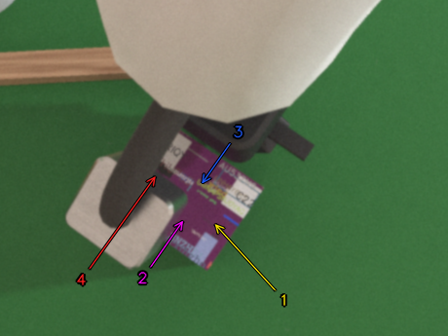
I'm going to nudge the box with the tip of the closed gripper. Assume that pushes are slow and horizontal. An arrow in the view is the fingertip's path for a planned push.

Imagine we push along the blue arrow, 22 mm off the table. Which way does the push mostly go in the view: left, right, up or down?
down

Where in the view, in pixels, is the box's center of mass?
[191, 198]

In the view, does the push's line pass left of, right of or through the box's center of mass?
Through it

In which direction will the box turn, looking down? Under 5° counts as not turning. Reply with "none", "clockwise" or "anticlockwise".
none
